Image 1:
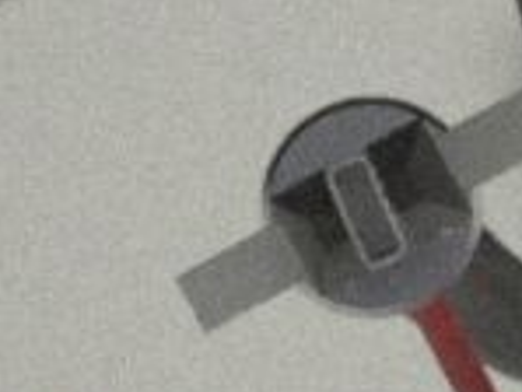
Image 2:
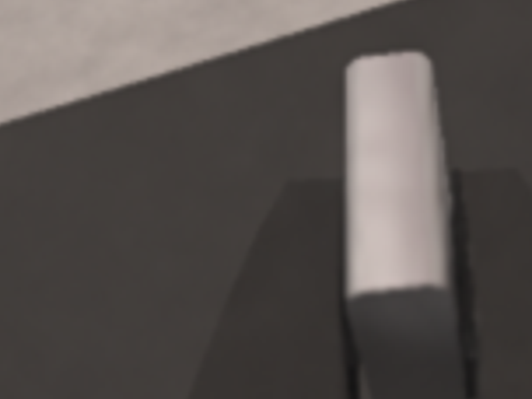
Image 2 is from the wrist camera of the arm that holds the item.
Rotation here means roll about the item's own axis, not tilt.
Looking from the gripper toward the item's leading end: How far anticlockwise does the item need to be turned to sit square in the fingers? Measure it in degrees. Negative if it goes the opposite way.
-5
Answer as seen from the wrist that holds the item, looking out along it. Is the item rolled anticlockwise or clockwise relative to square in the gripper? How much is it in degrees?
Anticlockwise, 5°
